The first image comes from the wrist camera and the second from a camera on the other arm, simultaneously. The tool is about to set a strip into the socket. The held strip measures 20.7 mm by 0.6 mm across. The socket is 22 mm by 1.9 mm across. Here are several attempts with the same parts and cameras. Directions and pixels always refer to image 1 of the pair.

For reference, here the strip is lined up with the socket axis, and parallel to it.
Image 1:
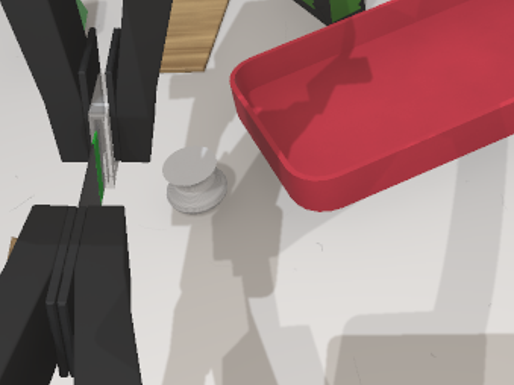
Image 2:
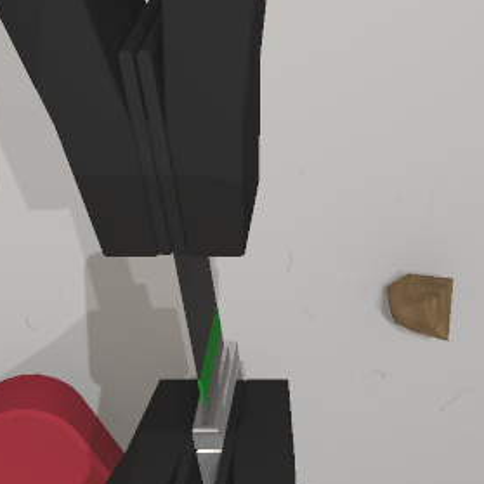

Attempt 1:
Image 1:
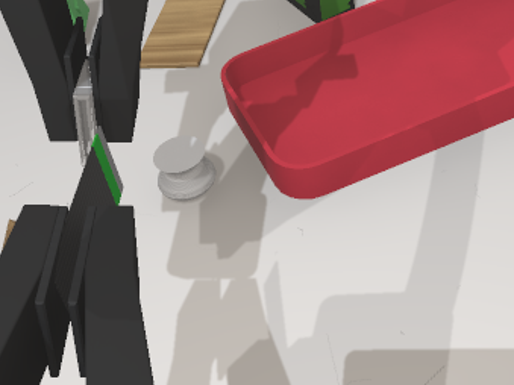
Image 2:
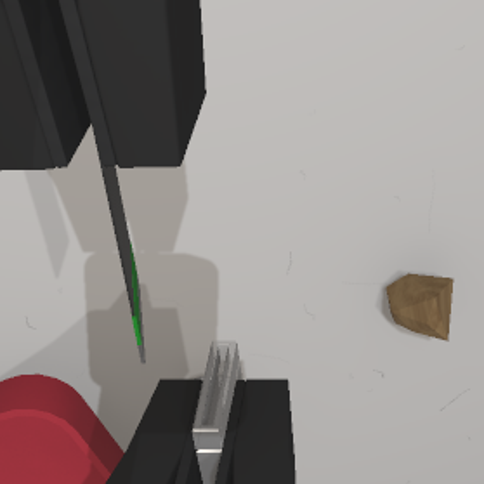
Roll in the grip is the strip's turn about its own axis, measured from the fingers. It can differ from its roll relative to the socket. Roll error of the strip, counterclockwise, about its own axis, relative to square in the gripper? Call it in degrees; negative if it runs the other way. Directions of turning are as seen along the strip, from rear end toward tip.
14

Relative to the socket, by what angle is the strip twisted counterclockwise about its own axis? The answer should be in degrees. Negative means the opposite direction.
14

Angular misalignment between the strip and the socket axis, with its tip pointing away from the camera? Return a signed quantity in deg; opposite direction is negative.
0

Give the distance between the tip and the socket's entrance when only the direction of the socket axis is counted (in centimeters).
1.71

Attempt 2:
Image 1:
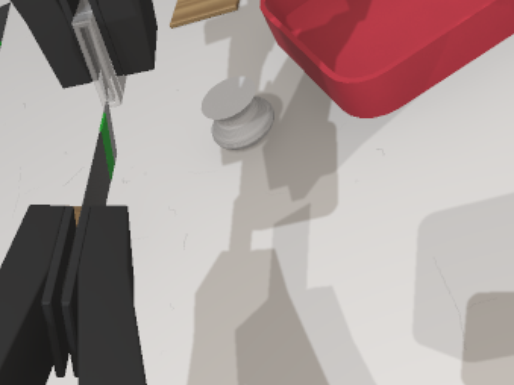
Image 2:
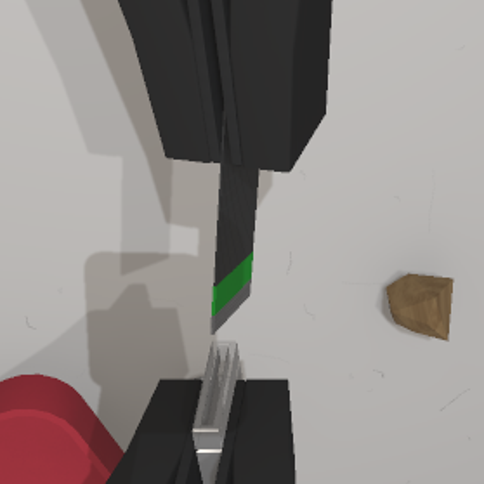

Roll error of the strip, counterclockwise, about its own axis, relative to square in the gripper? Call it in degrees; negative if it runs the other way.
1

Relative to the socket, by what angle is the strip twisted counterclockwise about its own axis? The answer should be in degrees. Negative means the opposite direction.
-13

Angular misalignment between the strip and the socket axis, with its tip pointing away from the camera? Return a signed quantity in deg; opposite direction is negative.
-16

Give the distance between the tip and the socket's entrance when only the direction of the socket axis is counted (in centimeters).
0.30
